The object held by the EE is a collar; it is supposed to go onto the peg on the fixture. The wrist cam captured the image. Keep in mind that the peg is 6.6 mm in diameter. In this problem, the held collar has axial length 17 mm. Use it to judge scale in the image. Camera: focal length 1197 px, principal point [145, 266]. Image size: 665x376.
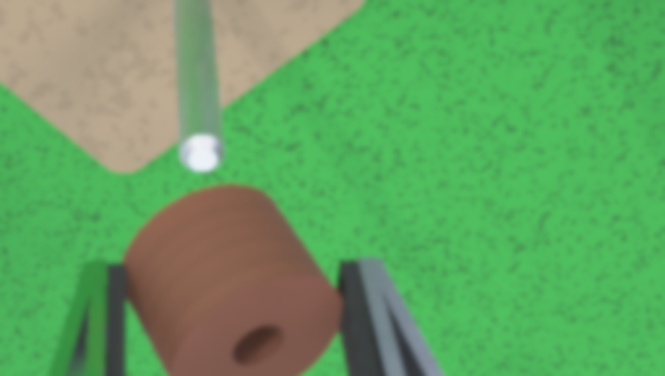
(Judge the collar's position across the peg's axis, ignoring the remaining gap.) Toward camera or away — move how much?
0.7 mm away from the camera.
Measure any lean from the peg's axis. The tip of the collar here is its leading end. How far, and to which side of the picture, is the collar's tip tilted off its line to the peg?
22° to the left
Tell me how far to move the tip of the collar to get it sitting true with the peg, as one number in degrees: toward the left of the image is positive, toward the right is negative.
-22°
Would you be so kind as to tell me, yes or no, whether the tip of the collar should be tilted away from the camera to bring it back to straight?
Yes
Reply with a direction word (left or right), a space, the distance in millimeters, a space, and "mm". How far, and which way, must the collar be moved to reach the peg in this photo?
right 1.0 mm
